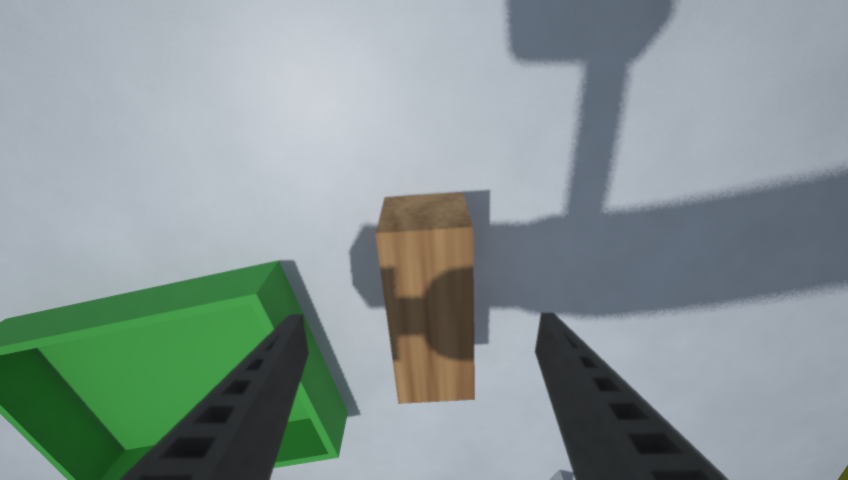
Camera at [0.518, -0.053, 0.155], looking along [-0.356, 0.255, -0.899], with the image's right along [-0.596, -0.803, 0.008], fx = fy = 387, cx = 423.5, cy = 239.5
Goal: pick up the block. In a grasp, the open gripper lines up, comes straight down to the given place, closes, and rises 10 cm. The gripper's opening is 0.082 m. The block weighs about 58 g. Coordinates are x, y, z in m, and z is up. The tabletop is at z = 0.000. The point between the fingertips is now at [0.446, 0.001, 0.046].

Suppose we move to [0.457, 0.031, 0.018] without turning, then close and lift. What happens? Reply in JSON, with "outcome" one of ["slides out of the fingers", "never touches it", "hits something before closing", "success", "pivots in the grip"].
{"outcome": "hits something before closing"}

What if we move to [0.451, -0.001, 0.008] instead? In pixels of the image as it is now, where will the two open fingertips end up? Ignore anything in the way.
[323, 268] and [511, 267]

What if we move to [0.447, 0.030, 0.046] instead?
[246, 370] and [466, 369]

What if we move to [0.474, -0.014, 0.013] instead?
[305, 216] and [512, 215]

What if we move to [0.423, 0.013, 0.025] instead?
[336, 349] and [526, 348]
